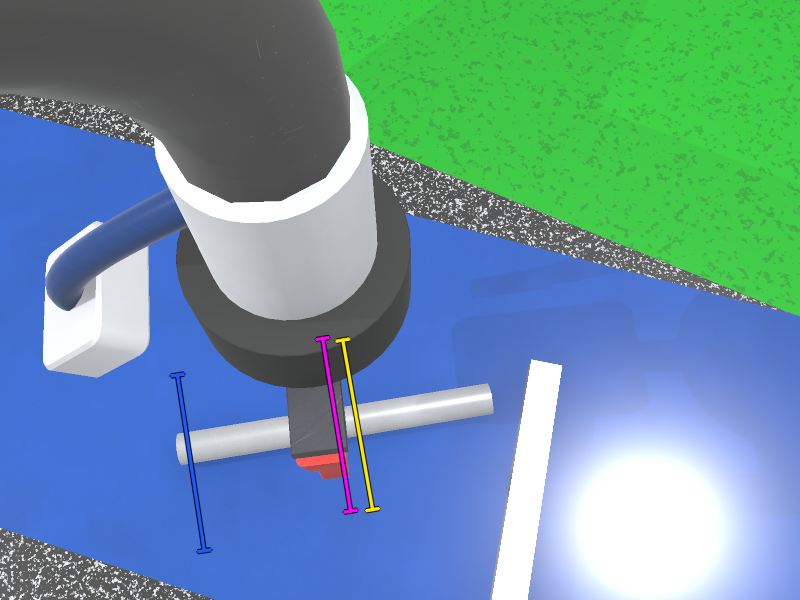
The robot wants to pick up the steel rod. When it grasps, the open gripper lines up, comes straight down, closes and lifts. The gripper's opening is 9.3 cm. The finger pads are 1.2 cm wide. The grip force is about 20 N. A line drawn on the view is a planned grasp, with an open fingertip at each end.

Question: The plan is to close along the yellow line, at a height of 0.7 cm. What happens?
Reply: It's held firmly, and lifts cleanly.
